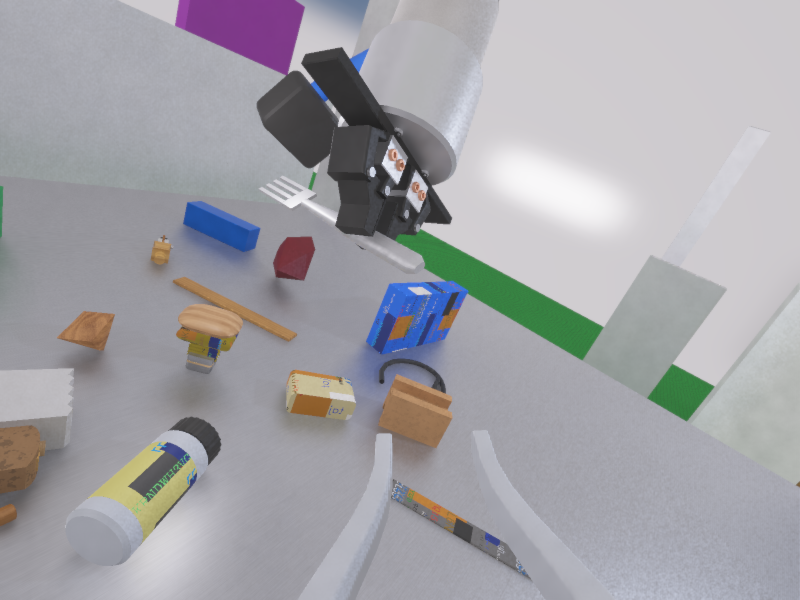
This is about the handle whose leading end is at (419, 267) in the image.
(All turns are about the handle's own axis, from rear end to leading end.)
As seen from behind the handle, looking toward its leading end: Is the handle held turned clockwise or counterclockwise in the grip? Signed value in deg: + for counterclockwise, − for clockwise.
27

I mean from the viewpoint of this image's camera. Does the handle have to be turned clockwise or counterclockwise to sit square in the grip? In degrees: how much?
counterclockwise, 27°
